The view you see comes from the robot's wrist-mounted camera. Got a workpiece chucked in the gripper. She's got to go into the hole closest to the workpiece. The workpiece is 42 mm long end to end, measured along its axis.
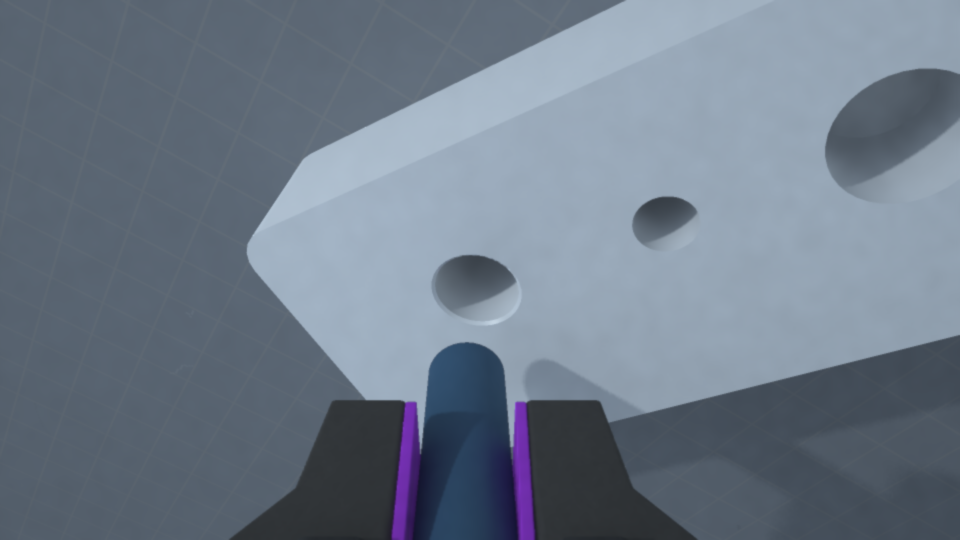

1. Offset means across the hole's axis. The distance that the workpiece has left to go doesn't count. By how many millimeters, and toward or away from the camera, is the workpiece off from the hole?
8.8 mm away from the camera.
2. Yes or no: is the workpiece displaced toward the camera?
No
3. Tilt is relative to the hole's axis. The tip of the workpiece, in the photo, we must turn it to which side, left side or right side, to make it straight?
right
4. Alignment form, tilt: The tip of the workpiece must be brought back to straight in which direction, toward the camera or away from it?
The tip must be brought back 16° toward the camera.
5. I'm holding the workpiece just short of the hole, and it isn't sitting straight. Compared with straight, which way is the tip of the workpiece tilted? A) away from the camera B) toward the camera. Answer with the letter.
A
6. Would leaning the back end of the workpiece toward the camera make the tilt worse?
Yes
